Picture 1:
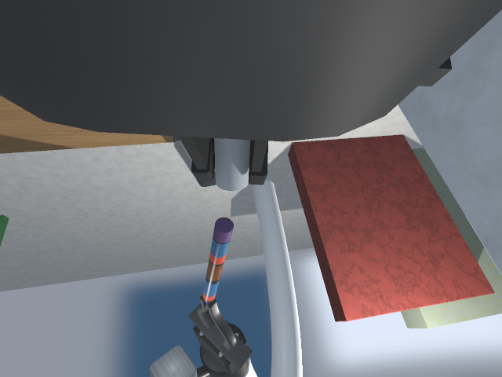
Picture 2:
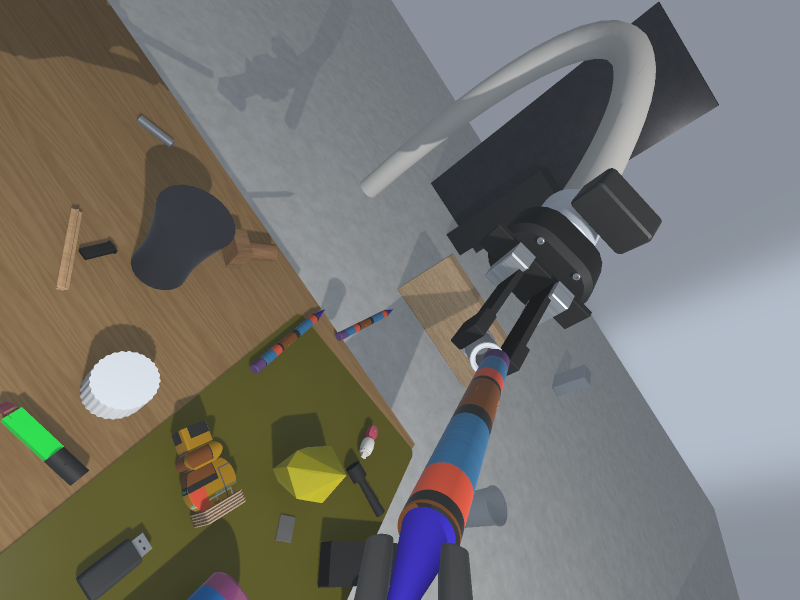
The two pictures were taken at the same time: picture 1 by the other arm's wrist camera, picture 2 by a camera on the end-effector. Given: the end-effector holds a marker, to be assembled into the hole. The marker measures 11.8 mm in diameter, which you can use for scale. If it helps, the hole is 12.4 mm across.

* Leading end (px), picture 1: (224, 223)
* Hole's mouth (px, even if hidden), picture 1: (232, 182)
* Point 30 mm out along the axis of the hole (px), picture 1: (231, 222)
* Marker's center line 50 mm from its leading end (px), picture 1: (216, 262)
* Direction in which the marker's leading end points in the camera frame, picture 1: [0.20, -0.68, -0.71]
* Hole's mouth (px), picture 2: (487, 359)
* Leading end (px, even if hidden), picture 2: (496, 360)
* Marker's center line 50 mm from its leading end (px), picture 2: (481, 398)
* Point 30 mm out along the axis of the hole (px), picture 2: (496, 374)
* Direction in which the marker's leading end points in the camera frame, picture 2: [0.34, -0.12, 0.93]
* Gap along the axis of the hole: 27.6 mm
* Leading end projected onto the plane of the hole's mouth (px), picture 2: (488, 348)
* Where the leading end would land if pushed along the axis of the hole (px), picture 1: (224, 186)
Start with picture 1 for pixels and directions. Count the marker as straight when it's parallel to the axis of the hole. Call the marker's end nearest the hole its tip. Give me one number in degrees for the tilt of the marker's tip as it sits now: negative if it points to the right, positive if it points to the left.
-7.8°
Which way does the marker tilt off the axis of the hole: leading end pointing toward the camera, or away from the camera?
Toward
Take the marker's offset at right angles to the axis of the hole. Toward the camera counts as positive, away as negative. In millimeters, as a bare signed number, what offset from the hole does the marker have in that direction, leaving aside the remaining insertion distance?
4.2
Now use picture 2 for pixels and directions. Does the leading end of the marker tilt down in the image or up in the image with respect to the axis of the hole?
Up
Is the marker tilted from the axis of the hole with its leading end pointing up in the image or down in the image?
Up
